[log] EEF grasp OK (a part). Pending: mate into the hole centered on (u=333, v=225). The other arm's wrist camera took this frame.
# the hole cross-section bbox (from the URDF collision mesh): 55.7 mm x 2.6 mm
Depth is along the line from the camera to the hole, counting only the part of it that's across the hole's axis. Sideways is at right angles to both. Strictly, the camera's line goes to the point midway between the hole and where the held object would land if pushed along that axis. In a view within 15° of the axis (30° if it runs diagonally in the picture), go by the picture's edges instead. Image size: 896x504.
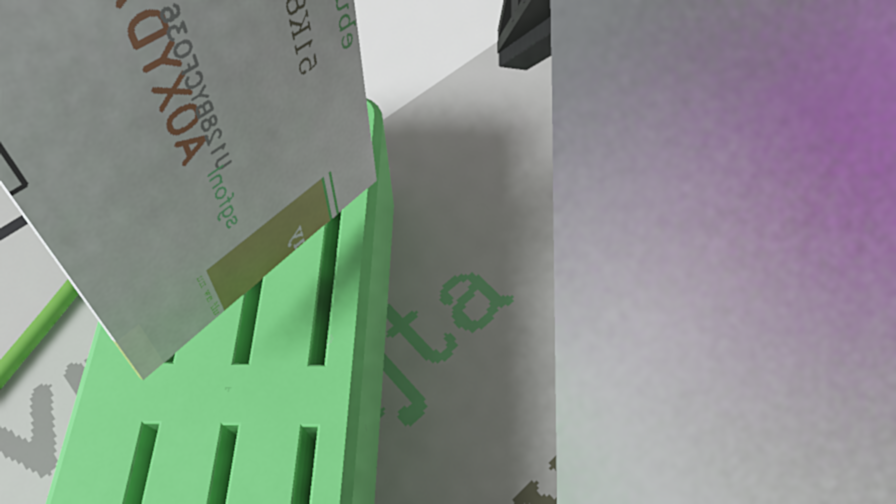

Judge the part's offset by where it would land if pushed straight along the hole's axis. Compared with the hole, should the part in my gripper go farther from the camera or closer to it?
It should go farther from the camera.
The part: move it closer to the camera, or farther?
Farther
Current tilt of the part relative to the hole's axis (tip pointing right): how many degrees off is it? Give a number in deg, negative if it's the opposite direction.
-5
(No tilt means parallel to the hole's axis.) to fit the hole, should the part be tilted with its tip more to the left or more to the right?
right
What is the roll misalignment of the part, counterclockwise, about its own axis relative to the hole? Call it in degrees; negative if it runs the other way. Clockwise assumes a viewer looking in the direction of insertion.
-35
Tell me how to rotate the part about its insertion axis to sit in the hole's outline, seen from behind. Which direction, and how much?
Counterclockwise, 35 degrees
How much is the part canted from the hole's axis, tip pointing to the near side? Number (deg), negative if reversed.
13
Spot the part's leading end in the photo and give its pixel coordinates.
(273, 267)
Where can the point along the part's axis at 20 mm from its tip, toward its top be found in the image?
(245, 181)
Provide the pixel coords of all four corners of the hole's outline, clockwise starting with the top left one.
(339, 112), (352, 112), (324, 364), (309, 364)
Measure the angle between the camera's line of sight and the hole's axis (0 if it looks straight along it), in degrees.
31°
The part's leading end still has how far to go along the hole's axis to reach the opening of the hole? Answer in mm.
8.5 mm
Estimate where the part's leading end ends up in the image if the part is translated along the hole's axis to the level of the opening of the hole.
(284, 287)
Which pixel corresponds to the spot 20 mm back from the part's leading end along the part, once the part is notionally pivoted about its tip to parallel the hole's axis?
(241, 205)
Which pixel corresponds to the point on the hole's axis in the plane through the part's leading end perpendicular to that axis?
(325, 201)
